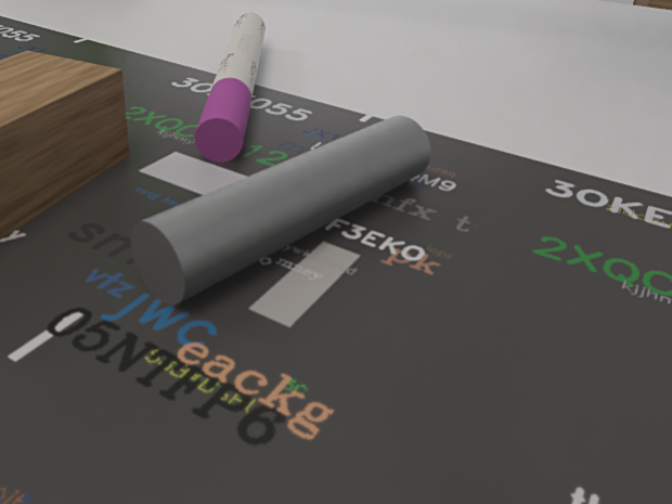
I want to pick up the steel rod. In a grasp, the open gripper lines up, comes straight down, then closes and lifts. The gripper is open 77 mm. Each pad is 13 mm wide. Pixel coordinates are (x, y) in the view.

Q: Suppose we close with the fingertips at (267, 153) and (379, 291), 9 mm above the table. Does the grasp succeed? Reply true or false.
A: true
